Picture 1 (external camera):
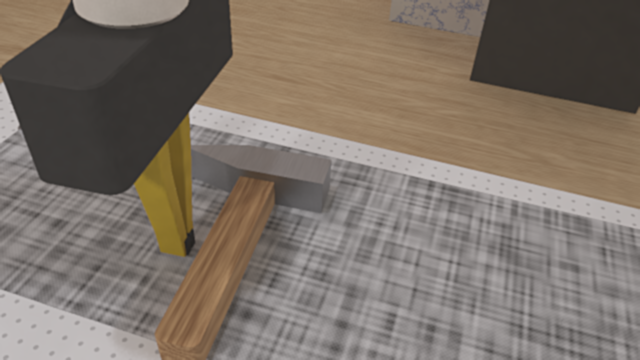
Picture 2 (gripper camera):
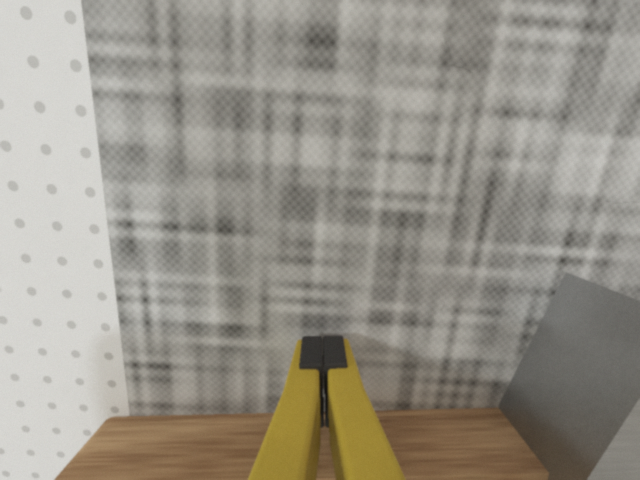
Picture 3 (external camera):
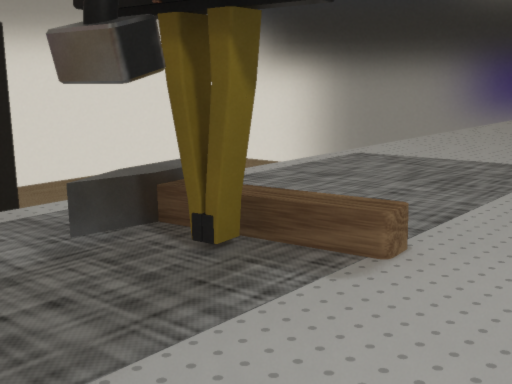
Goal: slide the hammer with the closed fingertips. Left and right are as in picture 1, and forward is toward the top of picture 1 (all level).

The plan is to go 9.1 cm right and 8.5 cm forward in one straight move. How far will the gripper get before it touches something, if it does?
About 2.5 cm
